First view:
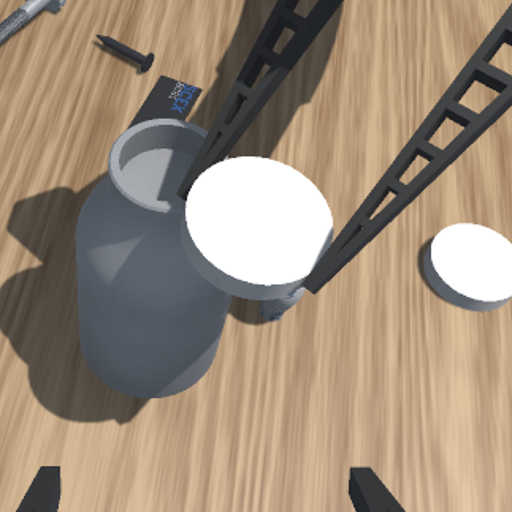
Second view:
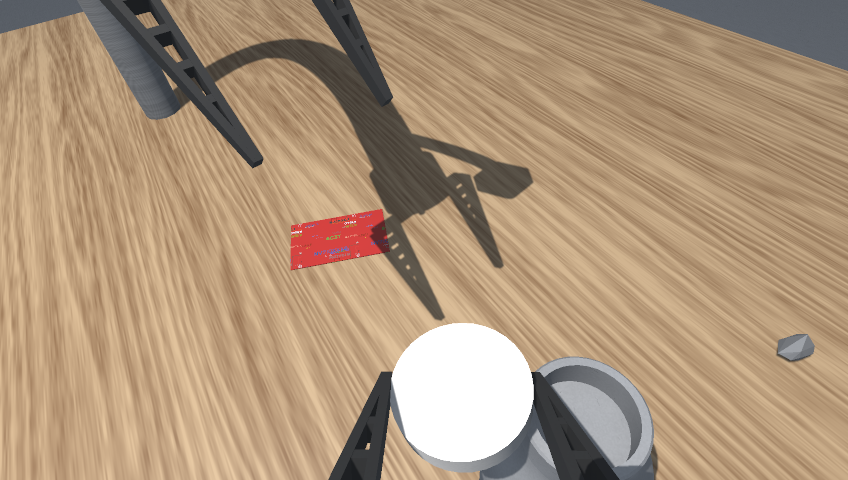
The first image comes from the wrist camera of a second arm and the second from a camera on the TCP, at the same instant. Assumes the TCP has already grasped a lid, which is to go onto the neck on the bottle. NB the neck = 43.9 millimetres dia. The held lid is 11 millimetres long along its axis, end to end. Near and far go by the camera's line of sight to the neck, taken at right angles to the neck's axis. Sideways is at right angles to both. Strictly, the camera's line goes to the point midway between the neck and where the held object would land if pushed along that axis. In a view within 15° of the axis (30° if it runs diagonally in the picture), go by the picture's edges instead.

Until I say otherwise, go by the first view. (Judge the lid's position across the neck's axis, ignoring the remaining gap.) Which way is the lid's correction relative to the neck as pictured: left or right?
Left
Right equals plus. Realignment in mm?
-32.8 mm
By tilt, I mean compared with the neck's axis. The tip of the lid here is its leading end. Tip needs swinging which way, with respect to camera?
Toward the camera.
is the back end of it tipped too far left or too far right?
right
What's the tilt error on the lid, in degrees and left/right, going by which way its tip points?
4.6° left
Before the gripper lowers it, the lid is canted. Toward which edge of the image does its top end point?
Right
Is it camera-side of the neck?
Yes.
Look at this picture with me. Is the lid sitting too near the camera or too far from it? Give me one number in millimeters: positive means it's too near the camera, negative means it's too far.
+26.8 mm
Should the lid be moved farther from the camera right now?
Yes
